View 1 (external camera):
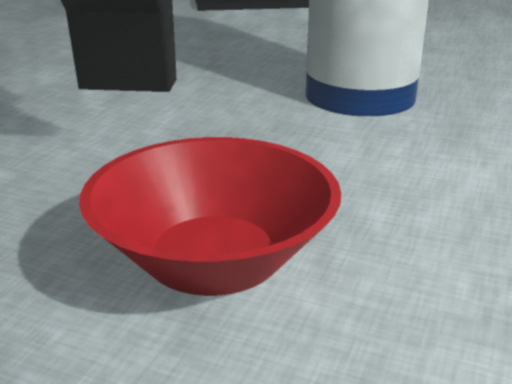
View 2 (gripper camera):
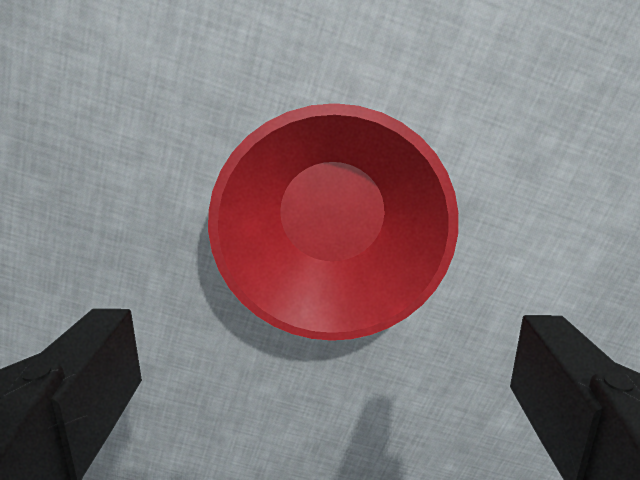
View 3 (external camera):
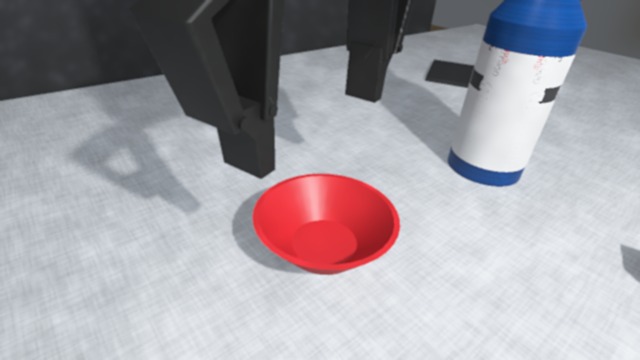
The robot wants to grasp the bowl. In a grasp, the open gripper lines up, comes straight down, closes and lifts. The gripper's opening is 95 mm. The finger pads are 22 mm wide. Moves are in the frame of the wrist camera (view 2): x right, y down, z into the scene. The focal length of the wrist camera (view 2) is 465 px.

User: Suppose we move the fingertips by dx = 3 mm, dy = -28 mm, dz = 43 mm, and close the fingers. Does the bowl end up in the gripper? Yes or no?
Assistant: No

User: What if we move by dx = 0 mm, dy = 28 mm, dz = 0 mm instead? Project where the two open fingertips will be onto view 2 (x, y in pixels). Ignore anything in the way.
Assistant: (136, 455) and (516, 463)

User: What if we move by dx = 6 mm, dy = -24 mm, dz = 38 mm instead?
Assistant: (198, 249) and (485, 253)

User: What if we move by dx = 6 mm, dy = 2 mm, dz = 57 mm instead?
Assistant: (212, 316) and (467, 319)

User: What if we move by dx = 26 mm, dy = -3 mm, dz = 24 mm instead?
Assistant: (255, 318) and (569, 323)

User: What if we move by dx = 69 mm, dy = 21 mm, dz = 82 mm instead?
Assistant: (373, 351) and (597, 354)
